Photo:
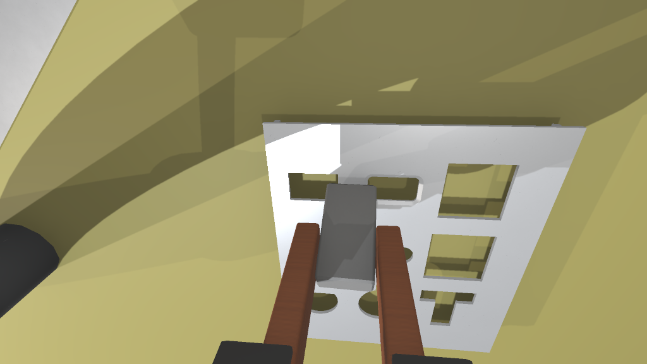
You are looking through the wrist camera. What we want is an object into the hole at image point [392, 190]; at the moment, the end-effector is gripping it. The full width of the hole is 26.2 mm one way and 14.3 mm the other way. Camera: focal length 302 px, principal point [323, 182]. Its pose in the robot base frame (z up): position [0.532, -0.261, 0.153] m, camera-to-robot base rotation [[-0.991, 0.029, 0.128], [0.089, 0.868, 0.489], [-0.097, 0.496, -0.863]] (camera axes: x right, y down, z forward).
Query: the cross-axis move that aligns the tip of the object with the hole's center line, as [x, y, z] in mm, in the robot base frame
[-21.2, 3.4, 0.0]
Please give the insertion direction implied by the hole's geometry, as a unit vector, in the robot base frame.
[0.00, 0.00, -1.00]
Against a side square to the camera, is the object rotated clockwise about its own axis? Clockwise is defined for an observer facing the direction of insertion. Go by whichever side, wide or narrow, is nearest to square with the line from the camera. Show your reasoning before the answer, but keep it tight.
Across its leading end, its midline runs from [329, 189] to [374, 191]
Square to the camera, that would run from [329, 188] to [373, 192]
So it's rolled about 2° anticlockwise
So: No
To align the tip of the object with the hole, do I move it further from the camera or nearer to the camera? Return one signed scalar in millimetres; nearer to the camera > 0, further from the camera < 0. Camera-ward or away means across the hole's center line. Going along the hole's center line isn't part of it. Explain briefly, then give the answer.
Leading end at [351, 190], hole at [392, 190]
Gap along the axis ≈ 4.8 mm
Pushed straight in, it lands at [351, 185]
Its miss has a component of 7.6 px nearer to the camera
Scale that way ≈ 1.63 px/mm
Offset = 7.6 / 1.63 = 4.7 mm
So: -4.7
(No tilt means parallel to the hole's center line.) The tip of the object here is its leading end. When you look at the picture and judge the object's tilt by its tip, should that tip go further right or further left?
The tip should go further left.
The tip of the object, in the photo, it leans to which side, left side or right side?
right
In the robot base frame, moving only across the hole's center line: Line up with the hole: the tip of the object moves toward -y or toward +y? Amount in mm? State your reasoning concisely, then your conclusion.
Move to the right ≈ 20.9 mm, along [-1.00, -0.06, 0.00]
Move further from the camera ≈ 4.7 mm, along [-0.06, 1.00, 0.00]
y: 20.9 × -0.06 + 4.7 × 1.0 = 3.4 mm
So: +y, 3.4 mm
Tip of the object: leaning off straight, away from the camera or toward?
Toward
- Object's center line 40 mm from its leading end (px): [345, 266]
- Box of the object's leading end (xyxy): [328, 183, 374, 197]
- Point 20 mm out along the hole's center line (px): [396, 212]
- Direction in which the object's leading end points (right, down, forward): [0.12, -0.81, 0.57]
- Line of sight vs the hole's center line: 32°
